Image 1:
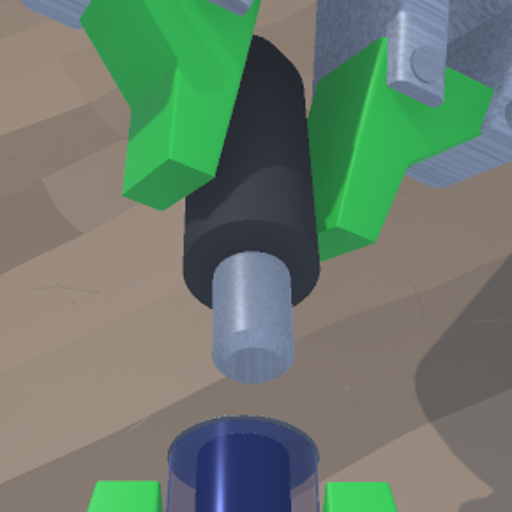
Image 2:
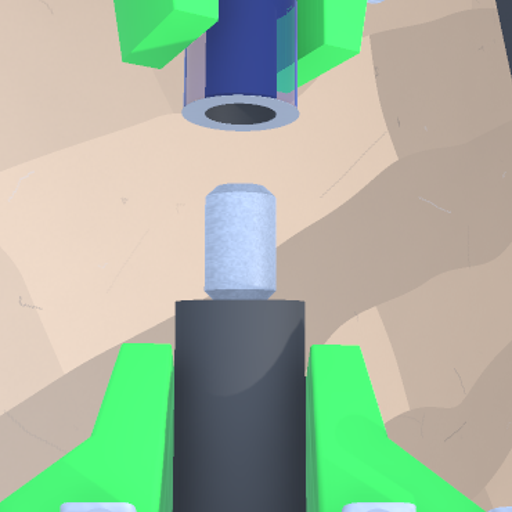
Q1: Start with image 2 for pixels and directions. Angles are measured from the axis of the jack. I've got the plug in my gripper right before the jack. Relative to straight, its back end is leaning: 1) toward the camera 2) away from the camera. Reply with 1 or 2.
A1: 2
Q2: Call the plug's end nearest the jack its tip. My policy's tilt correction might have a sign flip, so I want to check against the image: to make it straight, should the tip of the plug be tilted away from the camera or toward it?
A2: The tip should be tilted away from the camera.
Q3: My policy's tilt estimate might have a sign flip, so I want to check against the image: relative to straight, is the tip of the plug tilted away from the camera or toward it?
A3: The tip is tilted toward the camera.
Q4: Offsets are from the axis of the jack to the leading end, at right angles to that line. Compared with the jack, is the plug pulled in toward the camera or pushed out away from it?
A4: Pulled in
